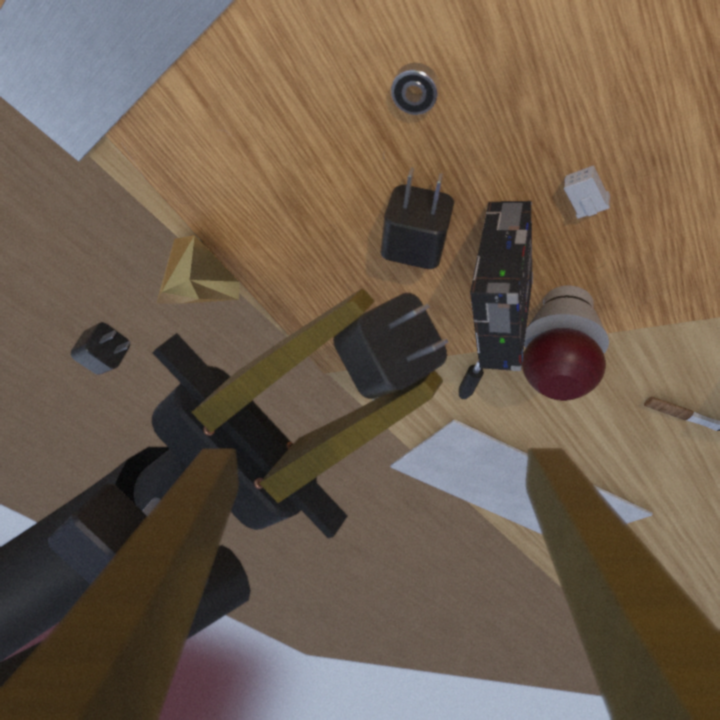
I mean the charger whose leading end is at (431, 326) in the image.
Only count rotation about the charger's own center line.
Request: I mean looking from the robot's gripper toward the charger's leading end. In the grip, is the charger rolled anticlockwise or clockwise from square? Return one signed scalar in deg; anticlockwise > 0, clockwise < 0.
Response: 14.8

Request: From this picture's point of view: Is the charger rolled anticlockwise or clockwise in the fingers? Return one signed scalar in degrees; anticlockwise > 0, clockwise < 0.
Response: -14.8

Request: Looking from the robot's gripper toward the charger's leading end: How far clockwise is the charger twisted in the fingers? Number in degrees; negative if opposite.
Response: -14.8
